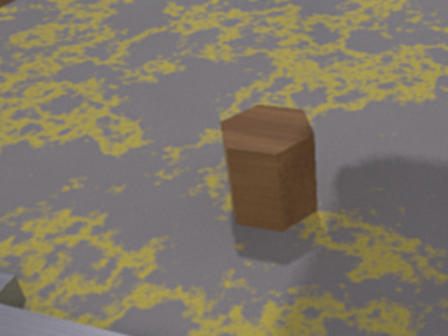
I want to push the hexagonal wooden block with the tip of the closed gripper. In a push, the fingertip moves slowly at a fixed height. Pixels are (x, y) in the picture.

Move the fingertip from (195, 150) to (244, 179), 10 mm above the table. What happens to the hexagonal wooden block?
It slides, and turns counterclockwise by about 25° (seen from above).
